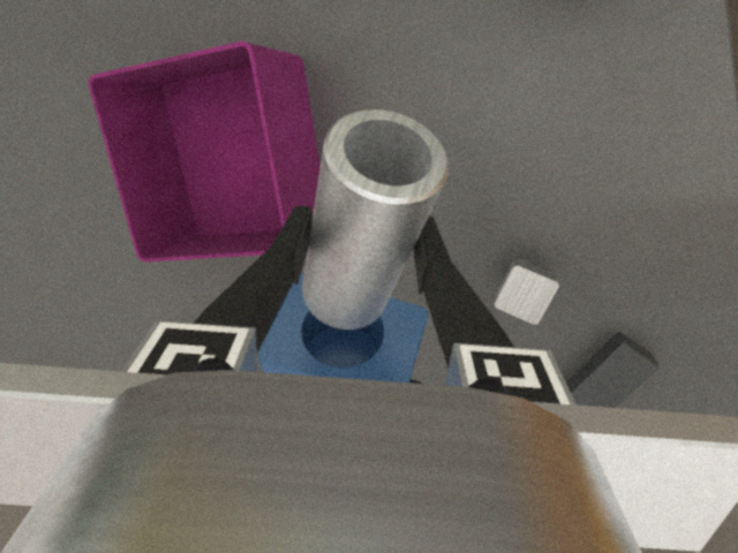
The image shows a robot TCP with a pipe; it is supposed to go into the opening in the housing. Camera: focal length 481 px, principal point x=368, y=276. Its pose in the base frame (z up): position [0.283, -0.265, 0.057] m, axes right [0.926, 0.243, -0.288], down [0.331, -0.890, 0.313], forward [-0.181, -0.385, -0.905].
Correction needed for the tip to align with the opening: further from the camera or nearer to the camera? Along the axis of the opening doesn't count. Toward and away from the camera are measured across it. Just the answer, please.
Nearer

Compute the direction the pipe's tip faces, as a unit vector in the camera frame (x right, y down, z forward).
[-0.19, 0.51, 0.84]

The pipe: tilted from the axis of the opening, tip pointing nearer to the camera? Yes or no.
No

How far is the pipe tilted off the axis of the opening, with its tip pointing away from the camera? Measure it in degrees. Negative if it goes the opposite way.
5

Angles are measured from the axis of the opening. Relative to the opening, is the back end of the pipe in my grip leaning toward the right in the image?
Yes

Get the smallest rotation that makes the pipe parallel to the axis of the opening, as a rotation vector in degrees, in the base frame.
[-2, -5, 8]

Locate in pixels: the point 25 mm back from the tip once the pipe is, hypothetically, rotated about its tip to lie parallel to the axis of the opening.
x=346, y=242

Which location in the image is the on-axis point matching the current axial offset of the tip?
x=343, y=304

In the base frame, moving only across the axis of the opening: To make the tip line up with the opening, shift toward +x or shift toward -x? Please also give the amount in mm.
+x, 1.8 mm

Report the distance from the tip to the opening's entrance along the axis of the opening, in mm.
16.8 mm

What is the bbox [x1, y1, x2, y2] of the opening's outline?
[301, 295, 384, 367]

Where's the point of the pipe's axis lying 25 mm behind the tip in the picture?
x=358, y=249

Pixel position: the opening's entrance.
x=342, y=330

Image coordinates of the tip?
x=345, y=290

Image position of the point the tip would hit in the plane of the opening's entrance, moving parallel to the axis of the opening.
x=344, y=316

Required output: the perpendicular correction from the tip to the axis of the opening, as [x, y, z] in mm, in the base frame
[1.8, -3.0, 4.9]

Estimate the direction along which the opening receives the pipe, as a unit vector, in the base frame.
[0.00, -0.85, -0.52]

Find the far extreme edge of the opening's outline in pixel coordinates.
x=343, y=295
